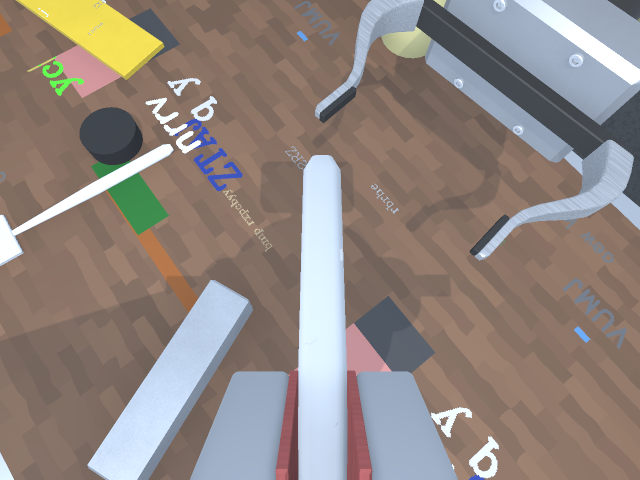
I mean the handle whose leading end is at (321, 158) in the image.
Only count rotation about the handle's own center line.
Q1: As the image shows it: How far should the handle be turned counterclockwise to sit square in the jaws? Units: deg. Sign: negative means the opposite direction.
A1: 0
